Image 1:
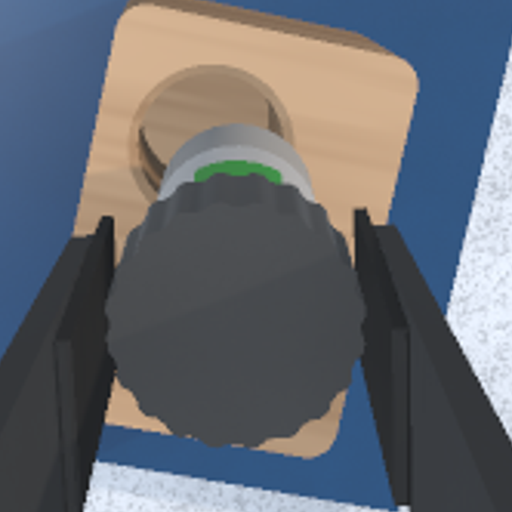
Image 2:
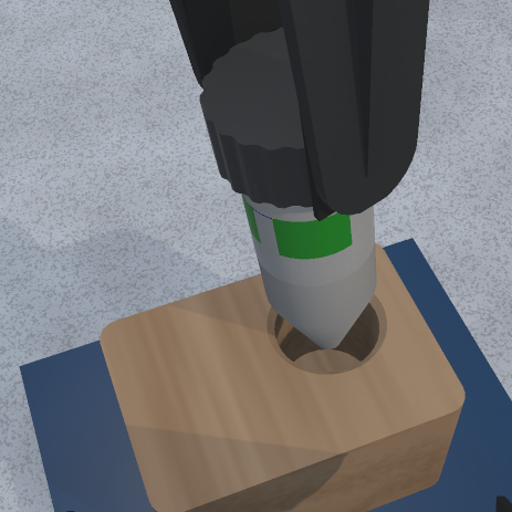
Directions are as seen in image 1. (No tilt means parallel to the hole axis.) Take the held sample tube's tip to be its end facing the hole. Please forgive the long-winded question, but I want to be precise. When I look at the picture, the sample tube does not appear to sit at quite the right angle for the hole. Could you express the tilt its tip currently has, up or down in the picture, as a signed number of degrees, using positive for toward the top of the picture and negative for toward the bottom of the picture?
+3°
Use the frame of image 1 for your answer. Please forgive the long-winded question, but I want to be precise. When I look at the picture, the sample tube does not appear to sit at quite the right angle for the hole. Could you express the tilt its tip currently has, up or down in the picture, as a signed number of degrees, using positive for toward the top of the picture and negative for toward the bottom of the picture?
+3°
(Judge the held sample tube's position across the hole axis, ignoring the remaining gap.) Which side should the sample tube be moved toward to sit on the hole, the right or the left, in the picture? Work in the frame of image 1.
left
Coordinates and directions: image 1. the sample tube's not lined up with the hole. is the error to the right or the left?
to the right
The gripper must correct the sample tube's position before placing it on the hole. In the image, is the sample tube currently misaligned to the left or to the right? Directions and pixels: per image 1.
To the right
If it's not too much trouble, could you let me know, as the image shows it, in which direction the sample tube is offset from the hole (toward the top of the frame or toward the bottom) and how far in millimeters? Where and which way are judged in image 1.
Toward the bottom of the frame, 2.9 mm
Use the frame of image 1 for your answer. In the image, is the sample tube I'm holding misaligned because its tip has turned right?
Yes
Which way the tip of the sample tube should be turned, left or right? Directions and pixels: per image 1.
It should be turned to the left.
